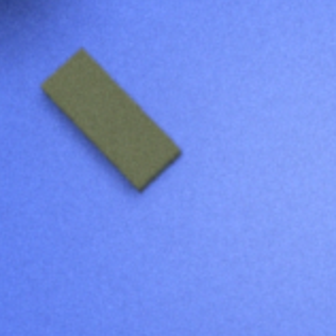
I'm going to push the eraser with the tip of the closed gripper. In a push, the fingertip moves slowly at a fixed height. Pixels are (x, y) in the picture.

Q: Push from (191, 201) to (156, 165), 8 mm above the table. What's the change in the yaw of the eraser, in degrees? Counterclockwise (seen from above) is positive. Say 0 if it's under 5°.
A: 0
